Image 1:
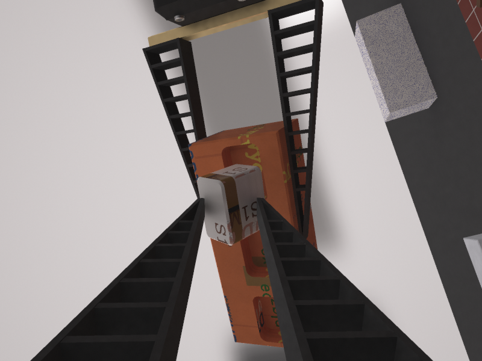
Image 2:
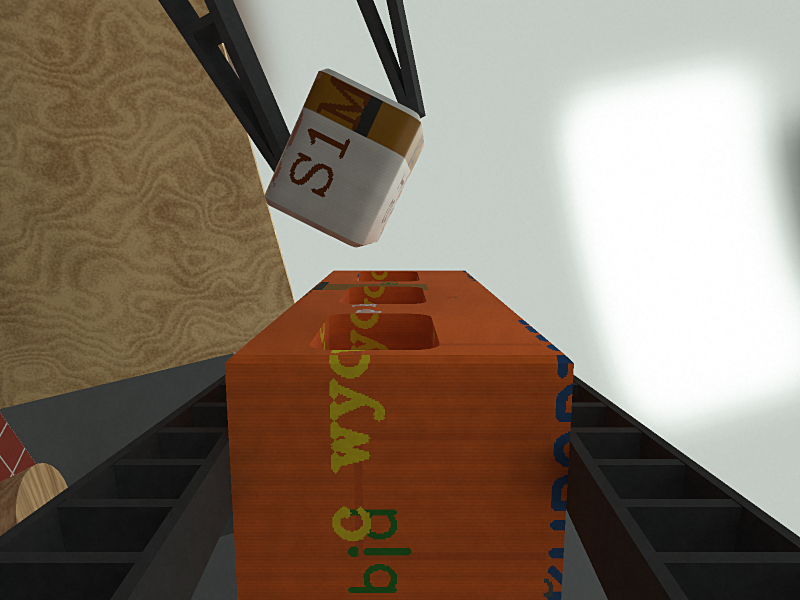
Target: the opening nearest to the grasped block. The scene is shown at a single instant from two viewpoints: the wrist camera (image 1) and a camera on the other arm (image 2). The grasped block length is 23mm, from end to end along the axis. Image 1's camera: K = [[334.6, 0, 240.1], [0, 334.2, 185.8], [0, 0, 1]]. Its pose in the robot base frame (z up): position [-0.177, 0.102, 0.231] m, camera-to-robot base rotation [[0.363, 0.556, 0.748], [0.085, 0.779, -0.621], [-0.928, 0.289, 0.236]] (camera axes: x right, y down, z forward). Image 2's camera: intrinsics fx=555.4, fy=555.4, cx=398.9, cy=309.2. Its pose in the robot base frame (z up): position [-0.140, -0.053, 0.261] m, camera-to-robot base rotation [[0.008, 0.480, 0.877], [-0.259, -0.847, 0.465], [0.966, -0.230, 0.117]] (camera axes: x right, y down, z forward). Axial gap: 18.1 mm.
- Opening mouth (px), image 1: (244, 175)
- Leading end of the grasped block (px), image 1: (251, 194)
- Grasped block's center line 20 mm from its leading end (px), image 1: (218, 209)
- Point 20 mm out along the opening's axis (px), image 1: (229, 187)
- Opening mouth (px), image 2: (377, 329)
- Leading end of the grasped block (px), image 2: (325, 225)
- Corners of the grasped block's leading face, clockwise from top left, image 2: (264, 203), (303, 208), (373, 243), (354, 248)
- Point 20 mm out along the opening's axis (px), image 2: (376, 215)
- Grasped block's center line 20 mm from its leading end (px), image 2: (373, 122)
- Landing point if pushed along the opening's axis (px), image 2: (327, 323)
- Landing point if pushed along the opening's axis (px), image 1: (263, 182)
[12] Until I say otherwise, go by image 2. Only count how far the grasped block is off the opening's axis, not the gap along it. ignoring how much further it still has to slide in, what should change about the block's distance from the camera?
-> make it closer
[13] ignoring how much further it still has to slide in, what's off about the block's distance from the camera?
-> it's too far
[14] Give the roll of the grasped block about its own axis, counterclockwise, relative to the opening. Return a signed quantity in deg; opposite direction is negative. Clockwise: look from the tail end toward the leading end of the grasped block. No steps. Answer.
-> -4
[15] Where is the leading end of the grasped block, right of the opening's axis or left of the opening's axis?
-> Left
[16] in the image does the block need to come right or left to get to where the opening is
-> right
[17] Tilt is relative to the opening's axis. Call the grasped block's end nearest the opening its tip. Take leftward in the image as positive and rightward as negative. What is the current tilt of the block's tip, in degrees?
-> 26°
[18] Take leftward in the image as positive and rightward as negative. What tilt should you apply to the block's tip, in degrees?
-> -26°
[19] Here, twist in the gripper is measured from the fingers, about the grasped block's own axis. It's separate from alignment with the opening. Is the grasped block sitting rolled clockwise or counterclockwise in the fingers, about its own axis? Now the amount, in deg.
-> Counterclockwise, 13°
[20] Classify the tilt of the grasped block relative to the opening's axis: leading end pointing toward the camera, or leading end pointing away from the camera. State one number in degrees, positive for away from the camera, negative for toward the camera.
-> 3
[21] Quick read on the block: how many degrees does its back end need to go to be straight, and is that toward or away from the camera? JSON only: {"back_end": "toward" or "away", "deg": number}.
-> {"back_end": "away", "deg": 3}
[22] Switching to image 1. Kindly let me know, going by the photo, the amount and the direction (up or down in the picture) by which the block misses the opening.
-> Down, 3.0 mm
